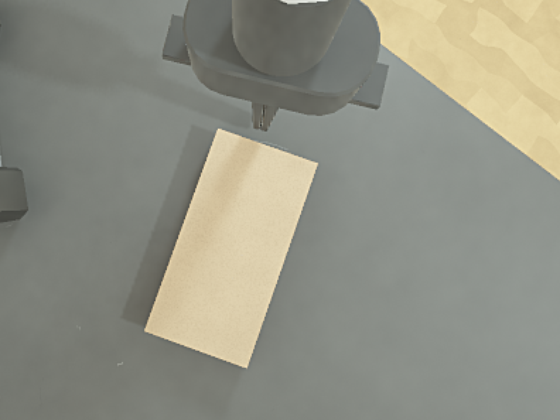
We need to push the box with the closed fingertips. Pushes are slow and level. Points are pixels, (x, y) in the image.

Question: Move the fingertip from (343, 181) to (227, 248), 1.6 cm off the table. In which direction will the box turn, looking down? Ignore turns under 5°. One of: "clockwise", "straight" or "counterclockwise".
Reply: counterclockwise
